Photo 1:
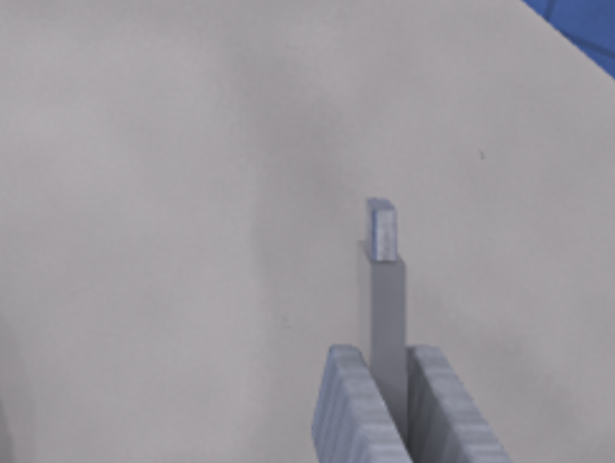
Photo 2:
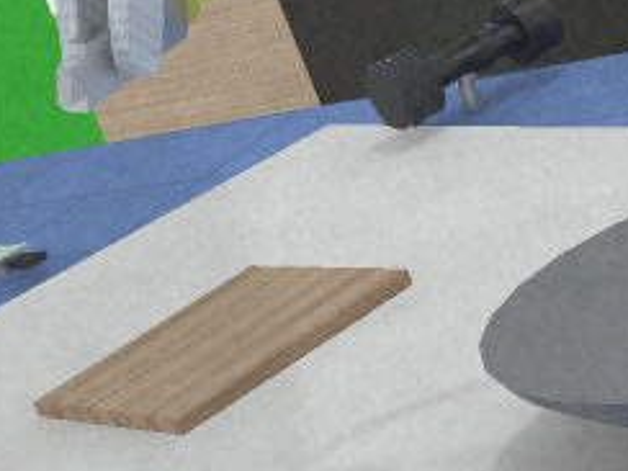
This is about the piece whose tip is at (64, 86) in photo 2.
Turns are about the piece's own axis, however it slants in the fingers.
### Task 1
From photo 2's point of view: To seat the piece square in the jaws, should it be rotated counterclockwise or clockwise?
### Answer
Counterclockwise
